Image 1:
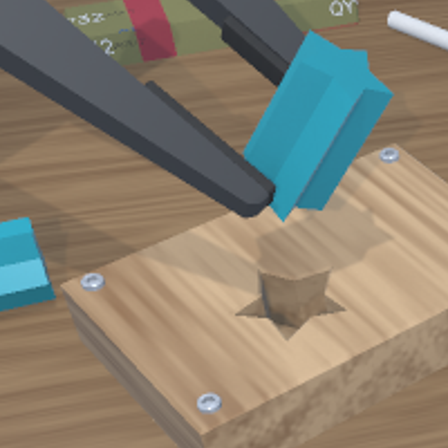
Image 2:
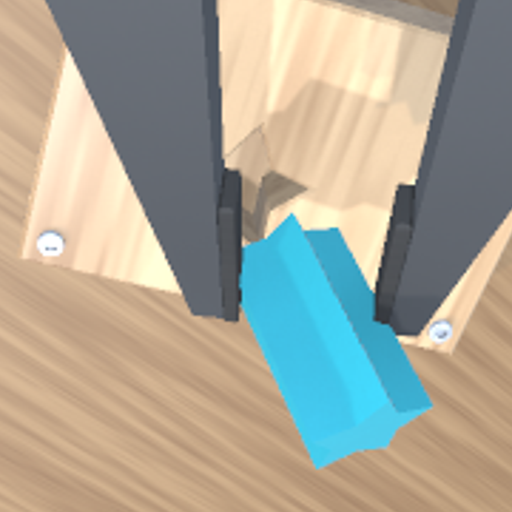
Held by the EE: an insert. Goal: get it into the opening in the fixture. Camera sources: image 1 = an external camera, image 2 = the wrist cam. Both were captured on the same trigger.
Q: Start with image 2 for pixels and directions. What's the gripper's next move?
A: Swing the insert's back end 12° to the left and 30° nearer to the camera, pivoting on its leading end. Twist it 13° clockwise, as seen from its back end. Move the insert 4.4 mm to the left and 1.4 mm further from the camera. Then guide it straight in.
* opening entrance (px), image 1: (291, 298)
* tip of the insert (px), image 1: (276, 187)
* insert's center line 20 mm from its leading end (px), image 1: (316, 118)
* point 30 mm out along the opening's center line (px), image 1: (268, 187)
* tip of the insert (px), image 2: (278, 252)
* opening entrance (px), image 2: (239, 193)
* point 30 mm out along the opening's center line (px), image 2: (255, 275)
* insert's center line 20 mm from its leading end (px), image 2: (329, 355)
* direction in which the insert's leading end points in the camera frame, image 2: [-0.37, -0.82, 0.44]
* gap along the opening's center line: 26.8 mm
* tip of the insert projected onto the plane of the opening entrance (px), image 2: (261, 181)
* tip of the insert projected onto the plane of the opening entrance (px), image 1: (295, 285)
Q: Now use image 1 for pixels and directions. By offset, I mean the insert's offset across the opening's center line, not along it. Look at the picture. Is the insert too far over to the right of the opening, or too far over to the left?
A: right
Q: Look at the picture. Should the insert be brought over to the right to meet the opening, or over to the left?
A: left
